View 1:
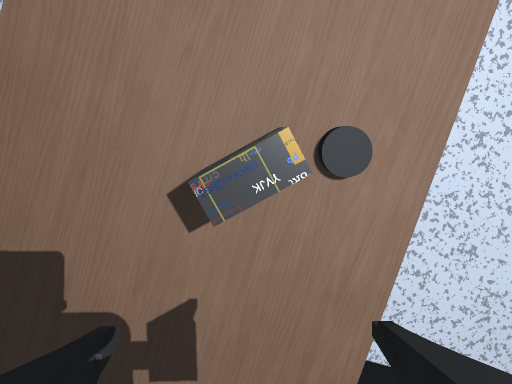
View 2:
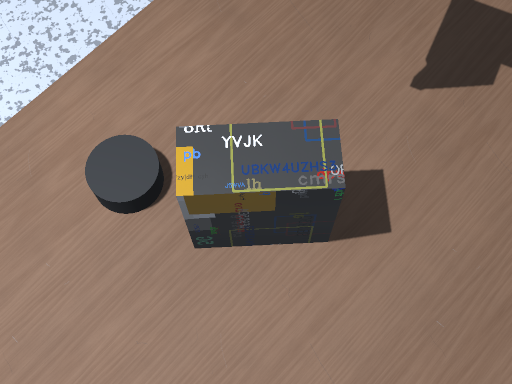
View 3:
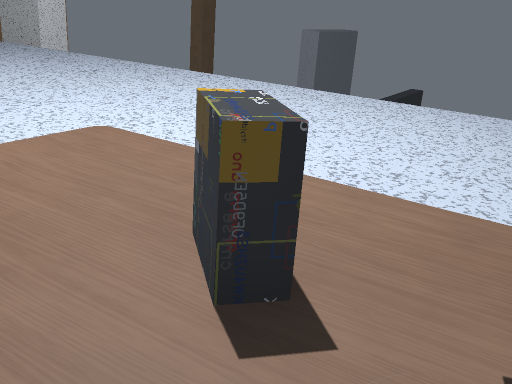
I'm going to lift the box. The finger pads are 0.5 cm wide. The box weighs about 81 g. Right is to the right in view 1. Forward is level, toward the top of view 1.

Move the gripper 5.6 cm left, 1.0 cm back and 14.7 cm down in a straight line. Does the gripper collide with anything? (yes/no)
no
